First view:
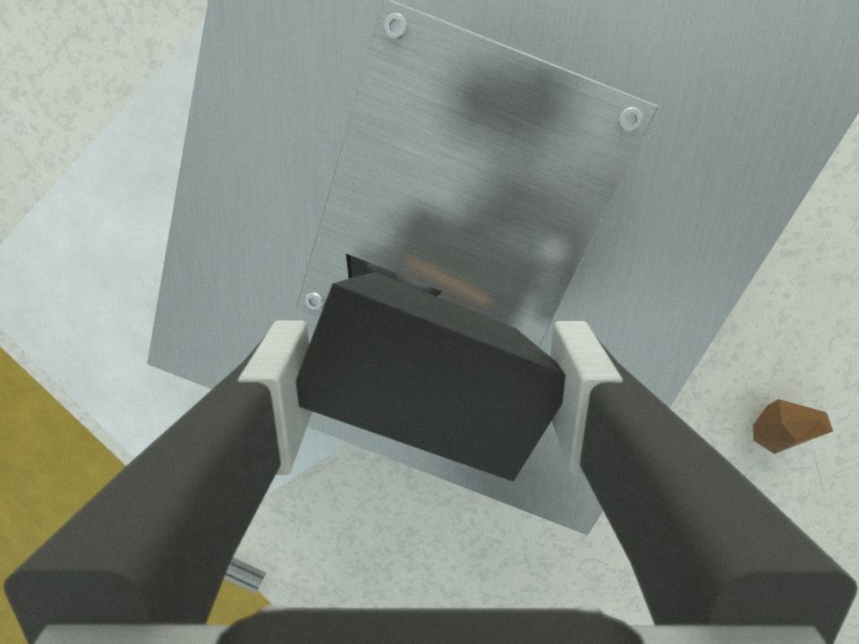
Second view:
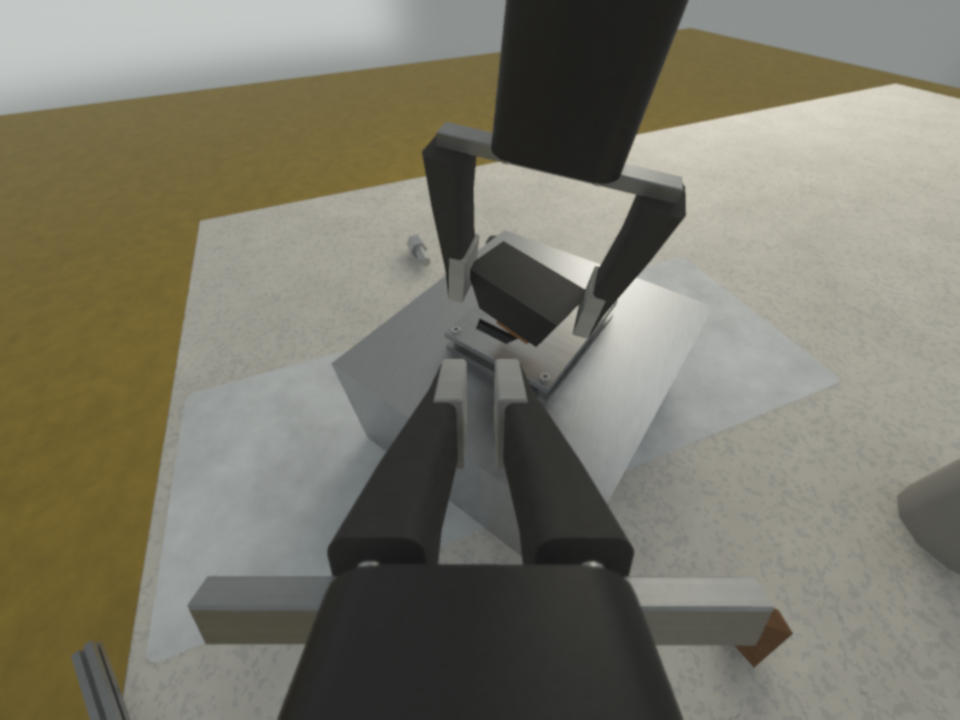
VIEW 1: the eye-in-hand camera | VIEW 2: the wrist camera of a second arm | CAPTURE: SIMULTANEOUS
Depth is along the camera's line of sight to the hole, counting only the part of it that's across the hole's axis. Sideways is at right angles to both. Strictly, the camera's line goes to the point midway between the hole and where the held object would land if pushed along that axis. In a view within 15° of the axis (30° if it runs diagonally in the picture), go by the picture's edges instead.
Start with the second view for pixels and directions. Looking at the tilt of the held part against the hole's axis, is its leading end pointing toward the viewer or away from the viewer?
Away
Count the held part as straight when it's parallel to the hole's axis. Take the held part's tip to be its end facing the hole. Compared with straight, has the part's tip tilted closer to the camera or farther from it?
Farther from the camera.
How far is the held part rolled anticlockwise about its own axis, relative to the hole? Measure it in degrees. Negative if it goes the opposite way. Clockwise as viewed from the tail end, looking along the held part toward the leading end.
-3
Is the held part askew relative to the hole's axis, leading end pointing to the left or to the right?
Left
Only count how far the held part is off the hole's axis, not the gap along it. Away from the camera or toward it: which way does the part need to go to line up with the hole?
away
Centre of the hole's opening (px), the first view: [389, 285]
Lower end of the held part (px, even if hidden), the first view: [430, 318]
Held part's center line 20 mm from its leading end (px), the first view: [430, 349]
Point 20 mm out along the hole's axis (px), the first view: [374, 307]
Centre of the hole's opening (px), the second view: [494, 332]
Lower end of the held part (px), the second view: [515, 330]
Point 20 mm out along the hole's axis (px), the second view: [494, 308]
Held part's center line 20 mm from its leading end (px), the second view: [521, 307]
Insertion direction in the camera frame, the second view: [0.03, 0.66, 0.75]
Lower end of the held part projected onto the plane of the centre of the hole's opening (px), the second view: [514, 342]
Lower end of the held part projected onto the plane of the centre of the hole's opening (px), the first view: [435, 305]
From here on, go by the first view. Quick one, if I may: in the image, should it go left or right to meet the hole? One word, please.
left
